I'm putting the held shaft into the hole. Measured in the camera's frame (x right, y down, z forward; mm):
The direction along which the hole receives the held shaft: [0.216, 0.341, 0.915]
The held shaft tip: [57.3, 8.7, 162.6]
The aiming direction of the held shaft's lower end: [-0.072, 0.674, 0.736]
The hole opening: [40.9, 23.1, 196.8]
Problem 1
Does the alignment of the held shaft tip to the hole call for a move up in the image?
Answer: no
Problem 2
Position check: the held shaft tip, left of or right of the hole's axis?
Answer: right
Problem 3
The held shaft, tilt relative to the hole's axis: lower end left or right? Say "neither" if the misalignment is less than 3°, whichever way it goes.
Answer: left
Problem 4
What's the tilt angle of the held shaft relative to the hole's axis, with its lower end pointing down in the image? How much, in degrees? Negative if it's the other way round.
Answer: 22
